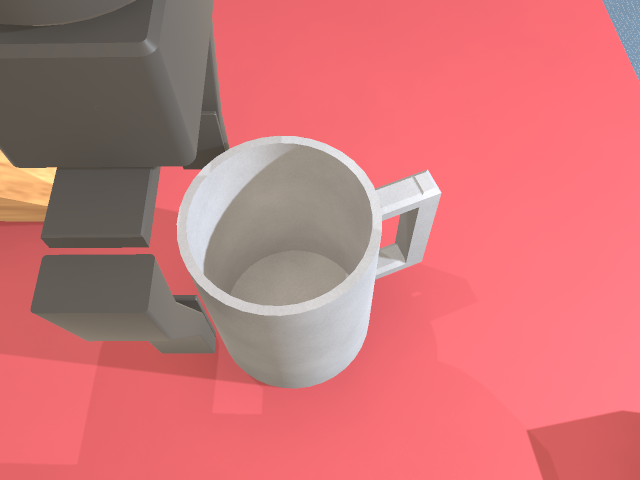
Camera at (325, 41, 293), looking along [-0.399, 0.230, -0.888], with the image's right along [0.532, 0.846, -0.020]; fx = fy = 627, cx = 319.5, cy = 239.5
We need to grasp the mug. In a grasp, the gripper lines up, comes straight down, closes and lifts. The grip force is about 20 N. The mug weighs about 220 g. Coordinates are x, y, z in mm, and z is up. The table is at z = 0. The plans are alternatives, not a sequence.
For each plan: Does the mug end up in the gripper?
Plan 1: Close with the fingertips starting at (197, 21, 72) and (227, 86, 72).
Yes
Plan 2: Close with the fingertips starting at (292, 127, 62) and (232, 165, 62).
No
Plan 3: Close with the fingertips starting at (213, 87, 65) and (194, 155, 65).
Yes
